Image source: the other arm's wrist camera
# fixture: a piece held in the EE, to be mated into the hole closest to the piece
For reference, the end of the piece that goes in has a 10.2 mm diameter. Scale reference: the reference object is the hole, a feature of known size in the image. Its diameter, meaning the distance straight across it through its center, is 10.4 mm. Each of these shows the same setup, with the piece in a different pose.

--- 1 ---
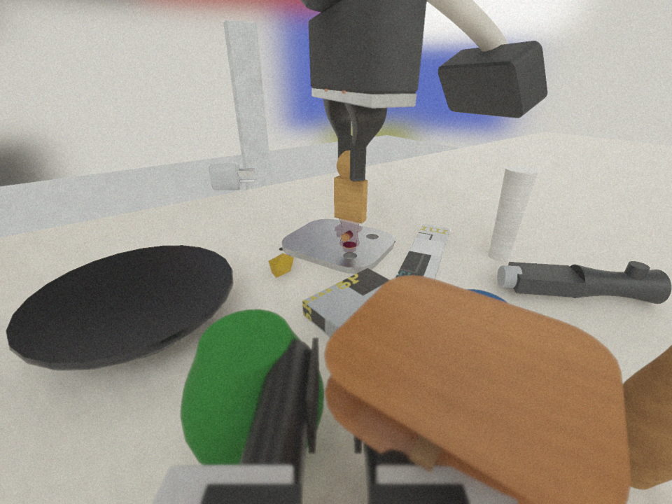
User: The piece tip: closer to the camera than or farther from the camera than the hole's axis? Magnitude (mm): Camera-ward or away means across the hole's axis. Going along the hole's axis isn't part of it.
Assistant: 2 mm farther
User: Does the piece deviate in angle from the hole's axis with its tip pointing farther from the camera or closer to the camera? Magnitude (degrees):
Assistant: 0 degrees
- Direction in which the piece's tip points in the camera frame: [0.01, 0.89, 0.47]

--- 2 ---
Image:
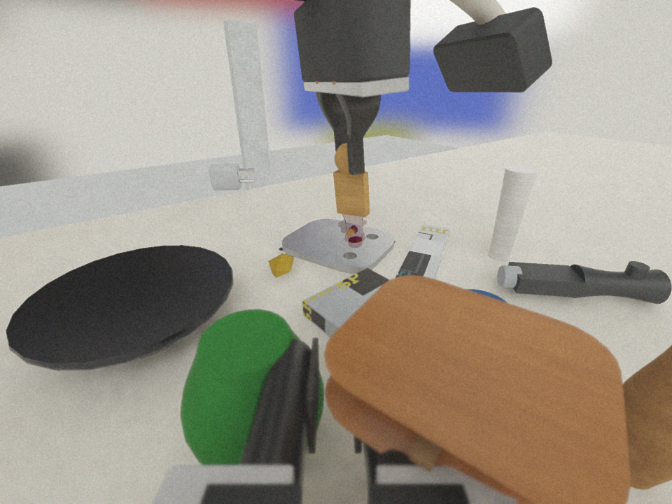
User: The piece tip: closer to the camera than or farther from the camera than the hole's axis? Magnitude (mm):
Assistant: 1 mm closer
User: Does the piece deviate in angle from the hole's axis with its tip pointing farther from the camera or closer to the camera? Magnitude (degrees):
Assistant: 2 degrees farther
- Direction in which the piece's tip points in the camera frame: [0.09, 0.87, 0.48]

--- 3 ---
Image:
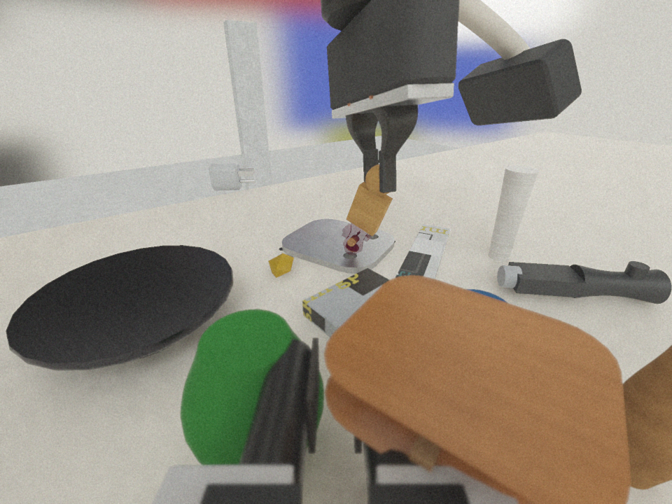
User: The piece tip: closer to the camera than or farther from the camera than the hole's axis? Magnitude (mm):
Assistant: 2 mm farther
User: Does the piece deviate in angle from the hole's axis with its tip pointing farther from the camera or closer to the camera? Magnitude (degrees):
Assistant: 14 degrees farther
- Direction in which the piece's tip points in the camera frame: [-0.27, 0.71, 0.65]

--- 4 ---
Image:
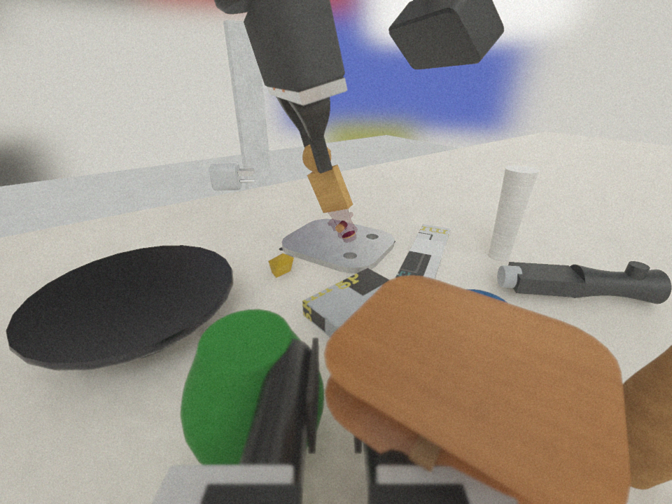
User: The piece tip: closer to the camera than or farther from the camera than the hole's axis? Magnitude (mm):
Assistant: 0 mm
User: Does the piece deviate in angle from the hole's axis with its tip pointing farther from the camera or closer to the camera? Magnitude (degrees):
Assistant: 3 degrees closer
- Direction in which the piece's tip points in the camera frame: [0.37, 0.85, 0.38]

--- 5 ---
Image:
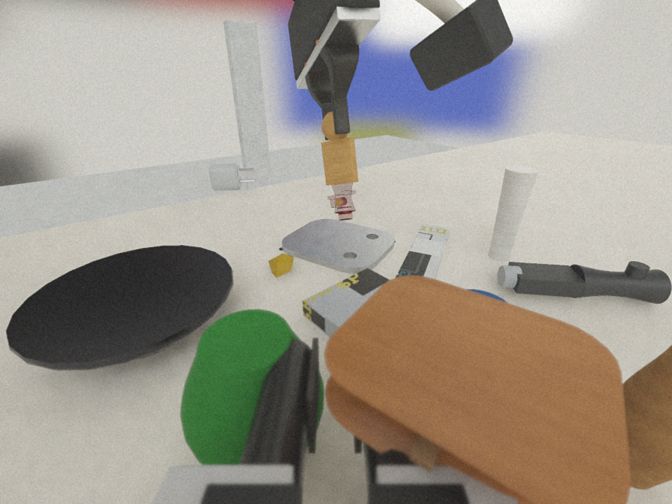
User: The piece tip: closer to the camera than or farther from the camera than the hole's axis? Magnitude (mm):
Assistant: 0 mm
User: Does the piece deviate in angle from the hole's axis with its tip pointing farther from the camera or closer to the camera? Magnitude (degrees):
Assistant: 16 degrees closer
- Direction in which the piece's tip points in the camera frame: [0.11, 0.97, 0.20]

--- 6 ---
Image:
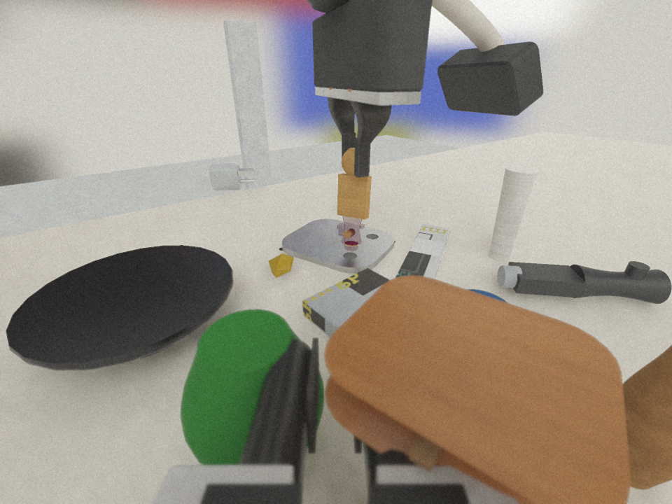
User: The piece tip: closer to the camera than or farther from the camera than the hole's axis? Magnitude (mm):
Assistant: 2 mm farther
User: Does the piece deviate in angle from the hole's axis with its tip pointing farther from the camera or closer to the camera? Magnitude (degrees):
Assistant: 7 degrees closer
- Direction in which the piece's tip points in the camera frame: [-0.03, 0.94, 0.35]

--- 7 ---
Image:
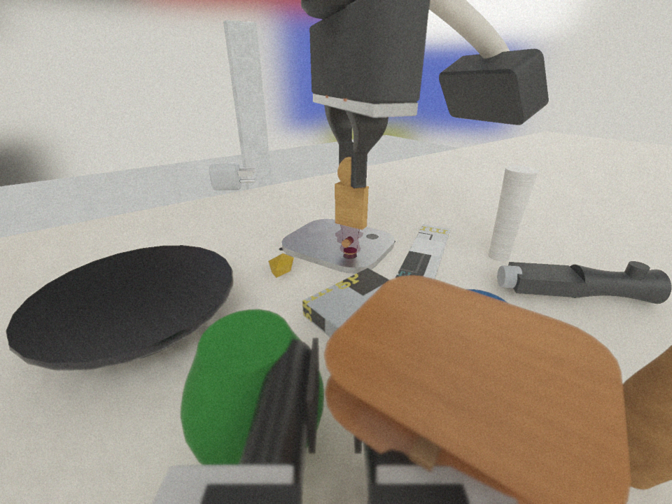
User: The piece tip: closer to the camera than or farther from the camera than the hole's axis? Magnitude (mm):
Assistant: 0 mm
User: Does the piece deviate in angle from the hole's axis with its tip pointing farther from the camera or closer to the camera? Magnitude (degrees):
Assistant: 0 degrees
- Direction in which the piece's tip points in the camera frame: [0.00, 0.88, 0.47]

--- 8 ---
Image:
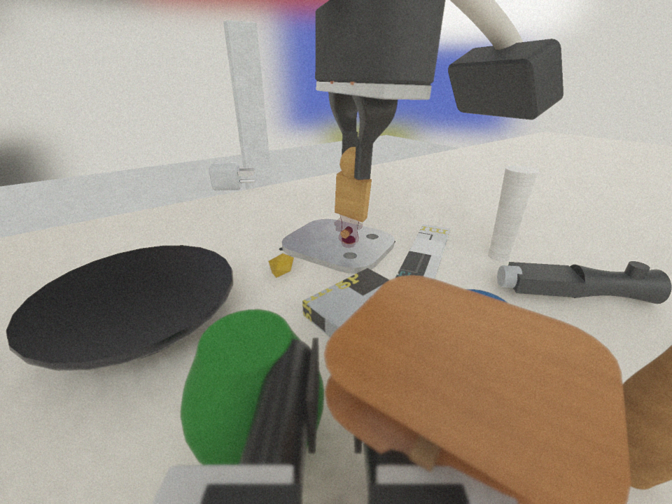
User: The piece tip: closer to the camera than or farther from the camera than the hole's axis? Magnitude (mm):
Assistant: 2 mm farther
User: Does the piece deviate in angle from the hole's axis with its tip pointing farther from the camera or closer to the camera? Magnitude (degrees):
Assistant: 9 degrees farther
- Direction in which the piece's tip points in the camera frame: [-0.04, 0.80, 0.60]
